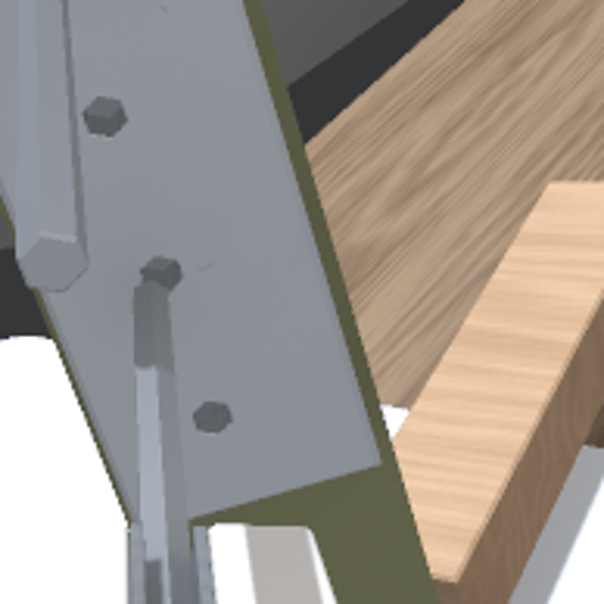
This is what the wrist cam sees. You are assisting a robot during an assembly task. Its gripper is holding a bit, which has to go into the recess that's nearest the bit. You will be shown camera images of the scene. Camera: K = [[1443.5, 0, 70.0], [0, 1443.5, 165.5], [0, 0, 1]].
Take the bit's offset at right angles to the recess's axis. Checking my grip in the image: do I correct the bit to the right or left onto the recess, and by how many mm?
Right, 1 mm

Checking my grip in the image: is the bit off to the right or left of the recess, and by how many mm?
Left, 1 mm

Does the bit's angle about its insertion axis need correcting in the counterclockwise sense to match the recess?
Yes.

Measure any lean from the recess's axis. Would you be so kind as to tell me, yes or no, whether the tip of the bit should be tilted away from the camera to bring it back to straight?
No

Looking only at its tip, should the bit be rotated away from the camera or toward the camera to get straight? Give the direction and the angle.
Toward the camera, 7°

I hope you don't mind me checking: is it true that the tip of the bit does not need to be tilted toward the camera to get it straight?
No

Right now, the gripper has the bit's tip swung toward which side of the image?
Right

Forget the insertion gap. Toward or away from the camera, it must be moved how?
Toward the camera

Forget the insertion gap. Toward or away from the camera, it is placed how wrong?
Too far away from the camera
